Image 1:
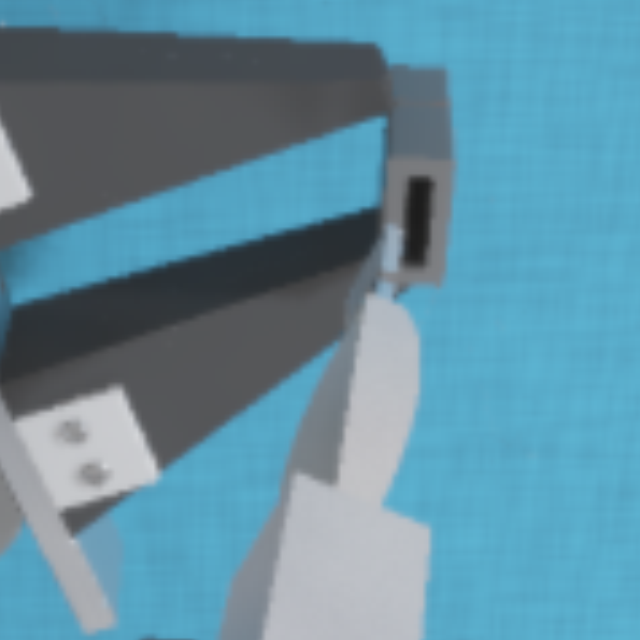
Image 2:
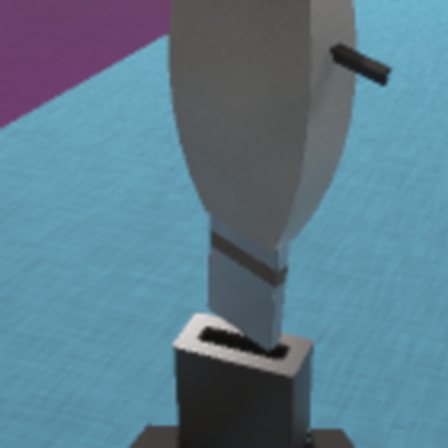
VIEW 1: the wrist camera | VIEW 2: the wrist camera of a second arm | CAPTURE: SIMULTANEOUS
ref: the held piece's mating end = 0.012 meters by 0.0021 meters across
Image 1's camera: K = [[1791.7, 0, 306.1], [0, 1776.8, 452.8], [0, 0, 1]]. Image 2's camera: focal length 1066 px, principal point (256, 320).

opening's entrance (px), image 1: (416, 223)
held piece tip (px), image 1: (376, 259)
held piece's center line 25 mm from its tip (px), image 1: (358, 368)
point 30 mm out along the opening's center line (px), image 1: (420, 332)
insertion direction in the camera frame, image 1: [0.04, -0.54, 0.84]
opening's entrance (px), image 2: (243, 343)
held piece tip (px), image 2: (242, 326)
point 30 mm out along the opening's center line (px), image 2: (242, 159)
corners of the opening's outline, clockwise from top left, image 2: (207, 328), (287, 347), (280, 358), (199, 338)
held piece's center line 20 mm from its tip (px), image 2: (250, 208)
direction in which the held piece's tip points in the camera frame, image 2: [-0.05, 0.73, 0.68]
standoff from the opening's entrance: 7 mm
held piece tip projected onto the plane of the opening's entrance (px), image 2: (243, 368)
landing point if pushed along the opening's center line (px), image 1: (376, 235)
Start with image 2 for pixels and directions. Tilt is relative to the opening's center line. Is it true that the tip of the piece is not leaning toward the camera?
Yes
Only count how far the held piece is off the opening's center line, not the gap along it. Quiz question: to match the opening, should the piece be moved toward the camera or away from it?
Away from it
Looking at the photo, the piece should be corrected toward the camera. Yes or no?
No
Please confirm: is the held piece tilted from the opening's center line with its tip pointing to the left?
yes
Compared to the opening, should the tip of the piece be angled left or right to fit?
Right.
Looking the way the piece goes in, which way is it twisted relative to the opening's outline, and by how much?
Clockwise, 22°
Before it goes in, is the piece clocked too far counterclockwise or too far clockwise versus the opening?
clockwise
